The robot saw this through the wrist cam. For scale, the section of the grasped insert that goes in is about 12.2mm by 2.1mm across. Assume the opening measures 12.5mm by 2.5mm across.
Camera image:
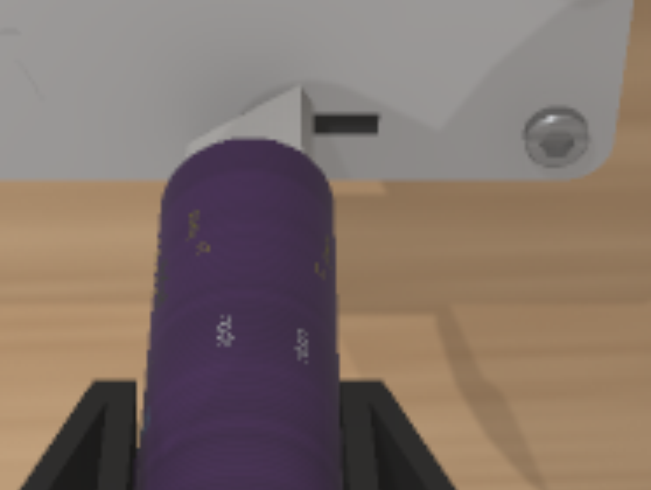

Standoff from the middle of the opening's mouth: 0.4 mm
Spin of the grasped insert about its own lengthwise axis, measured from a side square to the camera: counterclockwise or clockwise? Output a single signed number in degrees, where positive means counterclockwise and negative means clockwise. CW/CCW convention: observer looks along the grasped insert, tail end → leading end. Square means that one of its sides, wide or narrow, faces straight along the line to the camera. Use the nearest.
33
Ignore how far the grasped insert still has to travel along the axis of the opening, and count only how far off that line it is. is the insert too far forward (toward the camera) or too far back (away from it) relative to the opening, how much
too far forward, 0.6 mm
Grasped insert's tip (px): [249, 122]
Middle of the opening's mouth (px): [310, 124]
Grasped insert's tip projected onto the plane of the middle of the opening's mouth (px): [249, 119]
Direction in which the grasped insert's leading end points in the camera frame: [0.02, -0.59, 0.81]
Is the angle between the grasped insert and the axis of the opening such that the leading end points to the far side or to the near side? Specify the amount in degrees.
Far side, 5°
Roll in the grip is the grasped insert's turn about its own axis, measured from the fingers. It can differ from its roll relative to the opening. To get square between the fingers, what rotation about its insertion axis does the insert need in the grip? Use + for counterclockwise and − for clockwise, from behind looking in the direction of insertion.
-32°
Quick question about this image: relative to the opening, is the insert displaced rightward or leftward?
It's displaced leftward.
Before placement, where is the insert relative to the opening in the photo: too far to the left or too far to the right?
It's too far to the left.
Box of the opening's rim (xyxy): [242, 113, 379, 135]
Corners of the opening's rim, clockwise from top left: [242, 113], [379, 113], [378, 135], [242, 135]
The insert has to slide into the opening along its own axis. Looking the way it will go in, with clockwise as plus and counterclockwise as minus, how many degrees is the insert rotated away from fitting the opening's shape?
-32°
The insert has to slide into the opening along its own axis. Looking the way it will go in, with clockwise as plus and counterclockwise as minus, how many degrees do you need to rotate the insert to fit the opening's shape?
+32°
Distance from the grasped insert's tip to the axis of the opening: 5.6 mm
